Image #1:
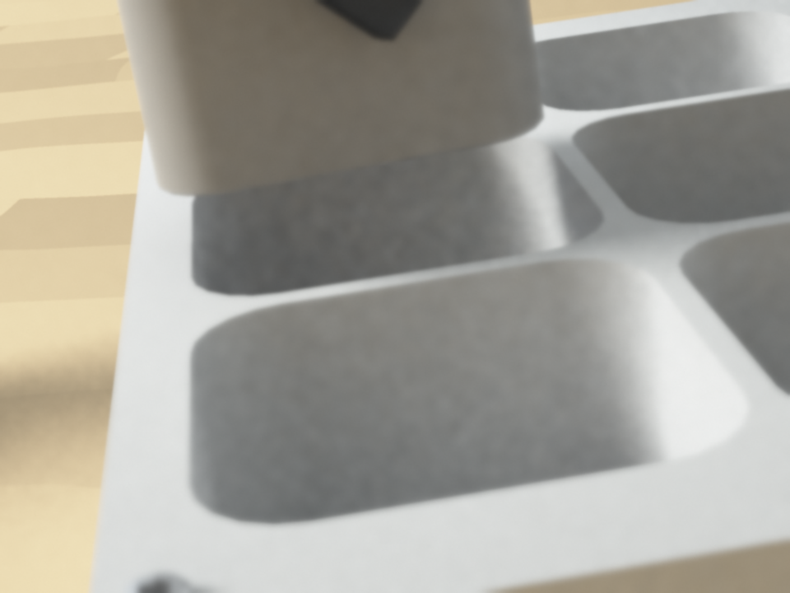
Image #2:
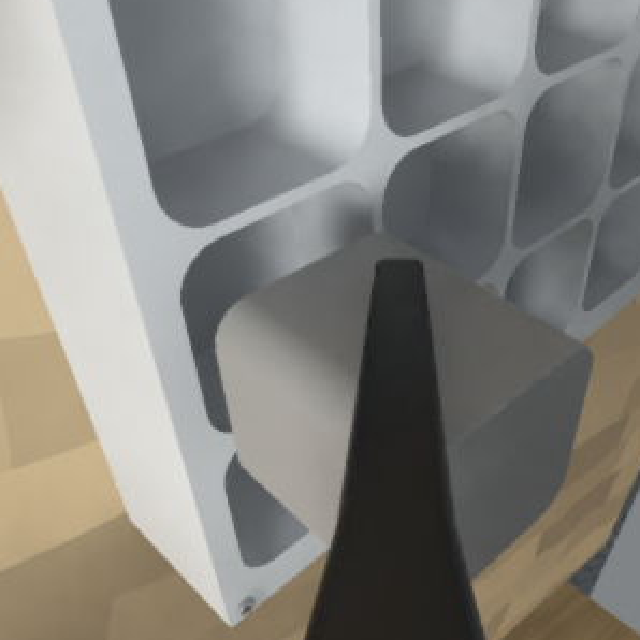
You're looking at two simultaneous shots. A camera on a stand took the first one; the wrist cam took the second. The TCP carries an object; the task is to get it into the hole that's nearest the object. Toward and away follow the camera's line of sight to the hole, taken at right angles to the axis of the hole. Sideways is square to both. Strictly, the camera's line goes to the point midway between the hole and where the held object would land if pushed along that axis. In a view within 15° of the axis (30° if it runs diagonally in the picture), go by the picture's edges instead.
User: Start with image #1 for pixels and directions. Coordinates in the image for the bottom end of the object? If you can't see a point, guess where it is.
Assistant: [341, 118]

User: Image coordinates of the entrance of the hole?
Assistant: [384, 206]

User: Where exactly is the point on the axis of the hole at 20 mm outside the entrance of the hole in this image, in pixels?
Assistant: [364, 54]

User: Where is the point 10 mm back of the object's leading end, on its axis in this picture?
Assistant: [327, 39]

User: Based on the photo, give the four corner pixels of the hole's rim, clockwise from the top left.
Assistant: [192, 180], [536, 127], [623, 238], [190, 307]

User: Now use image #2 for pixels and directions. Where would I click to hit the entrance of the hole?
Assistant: [292, 311]

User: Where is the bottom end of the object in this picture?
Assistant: [318, 353]

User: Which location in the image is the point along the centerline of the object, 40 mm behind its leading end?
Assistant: [460, 458]

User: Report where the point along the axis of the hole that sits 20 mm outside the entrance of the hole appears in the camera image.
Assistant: [355, 352]

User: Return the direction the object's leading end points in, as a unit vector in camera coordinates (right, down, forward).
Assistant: [-0.71, -0.48, 0.52]

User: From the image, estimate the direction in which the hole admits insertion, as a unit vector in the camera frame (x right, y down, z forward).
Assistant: [-0.73, -0.46, 0.51]

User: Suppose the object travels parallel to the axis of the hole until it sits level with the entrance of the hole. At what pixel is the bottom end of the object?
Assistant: [278, 326]

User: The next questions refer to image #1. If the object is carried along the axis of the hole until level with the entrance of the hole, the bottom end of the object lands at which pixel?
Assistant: [355, 216]

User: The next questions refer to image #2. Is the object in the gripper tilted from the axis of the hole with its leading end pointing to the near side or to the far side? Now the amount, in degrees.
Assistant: far side, 1°

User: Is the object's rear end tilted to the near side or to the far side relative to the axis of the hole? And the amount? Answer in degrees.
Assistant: near side, 1°

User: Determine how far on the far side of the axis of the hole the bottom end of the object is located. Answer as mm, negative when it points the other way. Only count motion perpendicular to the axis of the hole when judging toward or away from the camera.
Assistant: -0.8

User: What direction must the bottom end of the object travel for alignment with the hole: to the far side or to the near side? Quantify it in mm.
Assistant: far side, 0.8 mm

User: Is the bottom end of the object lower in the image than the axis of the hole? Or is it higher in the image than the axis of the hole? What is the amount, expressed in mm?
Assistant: lower, 4.4 mm

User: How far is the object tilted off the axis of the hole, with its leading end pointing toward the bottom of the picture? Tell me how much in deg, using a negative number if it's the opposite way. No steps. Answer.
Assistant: -1

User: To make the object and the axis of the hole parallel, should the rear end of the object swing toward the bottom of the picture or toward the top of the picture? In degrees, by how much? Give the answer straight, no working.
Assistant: up, 1°

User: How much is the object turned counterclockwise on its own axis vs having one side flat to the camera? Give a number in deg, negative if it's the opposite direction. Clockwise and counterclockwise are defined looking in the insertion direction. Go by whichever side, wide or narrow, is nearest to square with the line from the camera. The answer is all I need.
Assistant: -35

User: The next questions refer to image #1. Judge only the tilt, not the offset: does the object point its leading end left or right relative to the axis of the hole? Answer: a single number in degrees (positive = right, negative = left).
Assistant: 2
